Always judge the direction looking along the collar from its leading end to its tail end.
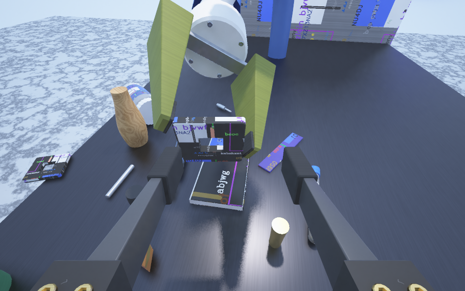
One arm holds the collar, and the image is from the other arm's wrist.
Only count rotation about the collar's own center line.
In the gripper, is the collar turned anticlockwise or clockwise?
Anticlockwise
